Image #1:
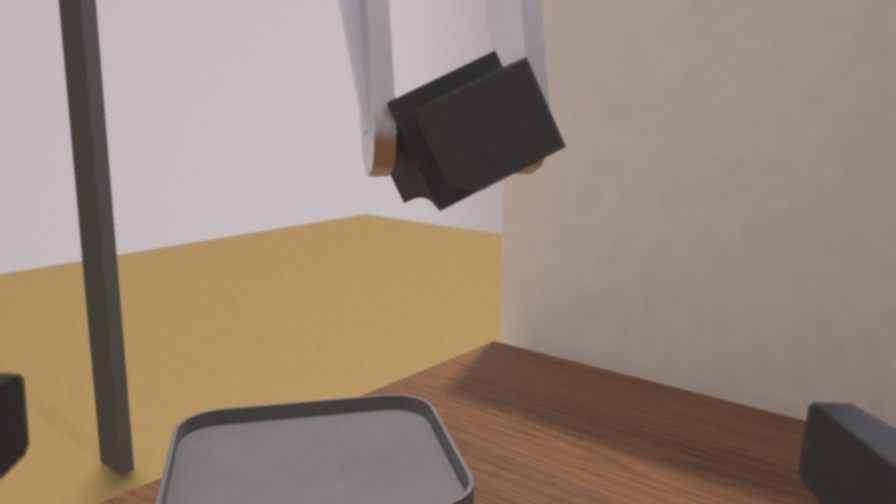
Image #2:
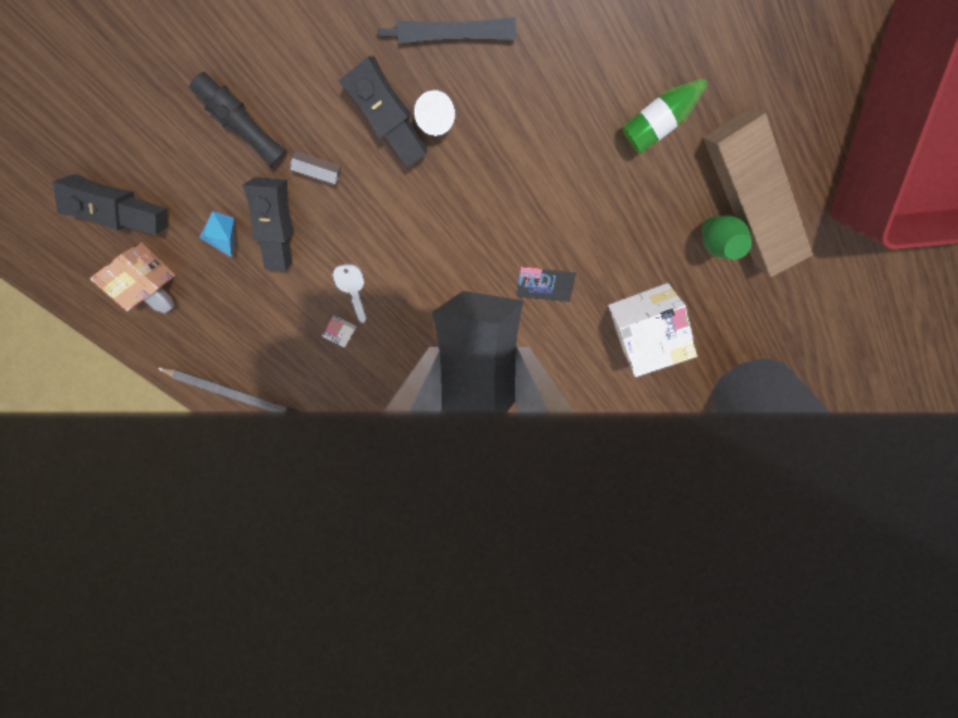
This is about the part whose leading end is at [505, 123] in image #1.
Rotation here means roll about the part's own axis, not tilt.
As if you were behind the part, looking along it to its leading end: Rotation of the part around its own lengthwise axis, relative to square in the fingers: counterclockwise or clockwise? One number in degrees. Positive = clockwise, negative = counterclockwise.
+25.2
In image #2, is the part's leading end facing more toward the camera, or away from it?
Away
